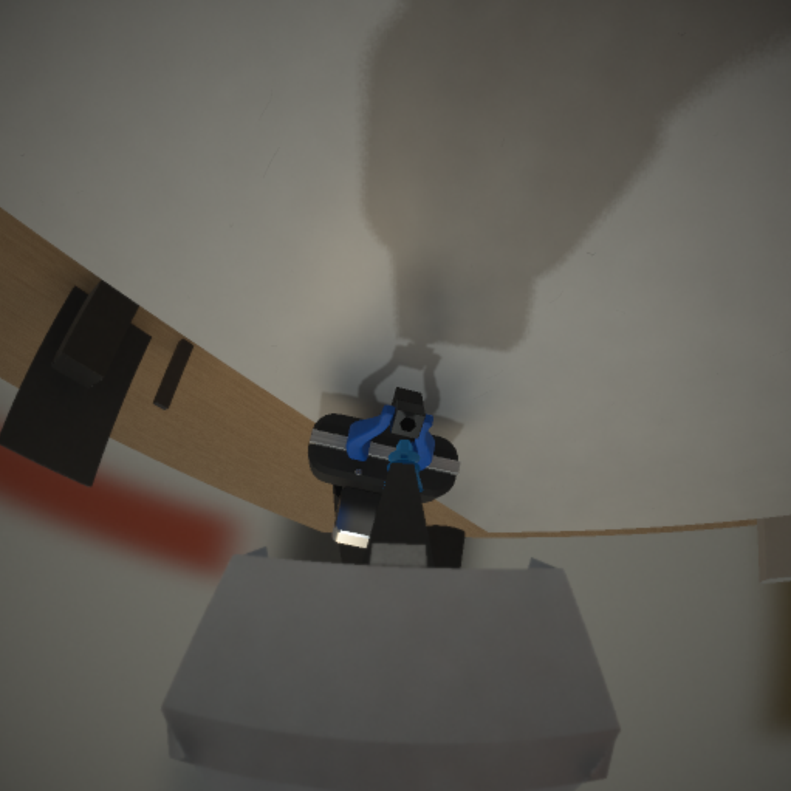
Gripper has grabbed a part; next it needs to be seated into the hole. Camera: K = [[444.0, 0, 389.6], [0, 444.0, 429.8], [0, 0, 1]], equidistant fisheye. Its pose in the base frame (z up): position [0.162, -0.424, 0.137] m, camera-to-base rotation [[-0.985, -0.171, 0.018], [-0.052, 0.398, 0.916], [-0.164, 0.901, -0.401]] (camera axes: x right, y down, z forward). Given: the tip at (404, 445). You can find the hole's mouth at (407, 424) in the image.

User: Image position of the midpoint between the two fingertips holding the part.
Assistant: (401, 488)
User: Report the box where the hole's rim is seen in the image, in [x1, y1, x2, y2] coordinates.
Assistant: [399, 417, 416, 431]
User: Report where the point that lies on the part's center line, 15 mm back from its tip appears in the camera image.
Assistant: (404, 460)
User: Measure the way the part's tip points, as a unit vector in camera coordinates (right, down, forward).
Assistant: [0.04, -0.41, 0.91]
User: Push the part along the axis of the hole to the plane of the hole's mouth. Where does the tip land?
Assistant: (403, 426)
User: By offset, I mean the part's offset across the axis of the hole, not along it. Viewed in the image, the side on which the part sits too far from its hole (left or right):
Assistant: Left
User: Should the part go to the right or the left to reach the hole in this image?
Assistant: The right
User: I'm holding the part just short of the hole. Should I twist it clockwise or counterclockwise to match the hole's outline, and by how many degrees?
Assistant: Clockwise, 13.1 degrees.
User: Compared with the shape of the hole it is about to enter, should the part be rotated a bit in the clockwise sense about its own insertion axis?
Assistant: Yes
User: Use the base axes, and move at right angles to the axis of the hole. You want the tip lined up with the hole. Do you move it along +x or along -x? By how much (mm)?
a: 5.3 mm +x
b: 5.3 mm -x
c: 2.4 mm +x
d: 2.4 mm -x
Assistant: d
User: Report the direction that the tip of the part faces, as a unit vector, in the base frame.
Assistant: [0.04, 0.67, -0.74]
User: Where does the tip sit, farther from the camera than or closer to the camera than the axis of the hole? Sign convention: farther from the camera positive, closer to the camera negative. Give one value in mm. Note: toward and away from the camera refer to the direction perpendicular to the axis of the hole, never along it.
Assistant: 0.6
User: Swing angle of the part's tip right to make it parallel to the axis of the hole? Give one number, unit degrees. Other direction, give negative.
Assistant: -2.5
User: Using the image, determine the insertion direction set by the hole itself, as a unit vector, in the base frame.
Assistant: [0.09, 0.66, -0.75]
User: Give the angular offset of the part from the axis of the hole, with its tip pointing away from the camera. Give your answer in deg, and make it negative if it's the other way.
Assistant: 1.4
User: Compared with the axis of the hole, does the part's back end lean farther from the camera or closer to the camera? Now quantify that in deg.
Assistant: closer, 1.4 deg
